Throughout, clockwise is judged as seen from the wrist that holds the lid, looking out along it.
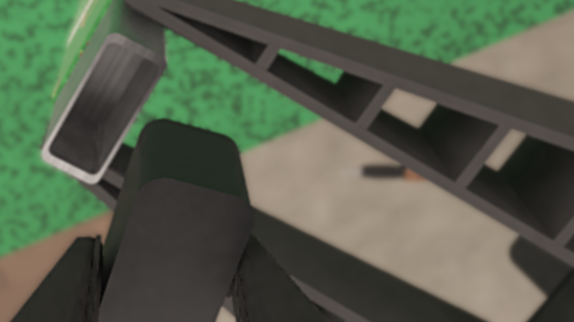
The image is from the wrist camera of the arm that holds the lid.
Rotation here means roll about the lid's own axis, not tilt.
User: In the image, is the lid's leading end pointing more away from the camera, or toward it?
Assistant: Away
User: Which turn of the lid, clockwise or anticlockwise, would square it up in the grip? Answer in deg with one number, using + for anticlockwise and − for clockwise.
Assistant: 18
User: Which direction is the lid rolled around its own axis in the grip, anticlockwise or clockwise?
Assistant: Clockwise
